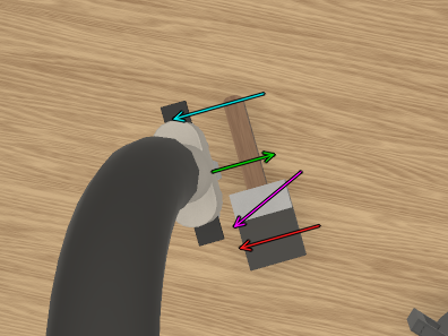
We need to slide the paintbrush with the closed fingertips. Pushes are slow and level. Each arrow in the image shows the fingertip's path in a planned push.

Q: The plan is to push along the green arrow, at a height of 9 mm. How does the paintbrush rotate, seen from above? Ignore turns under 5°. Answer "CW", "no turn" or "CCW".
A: CW
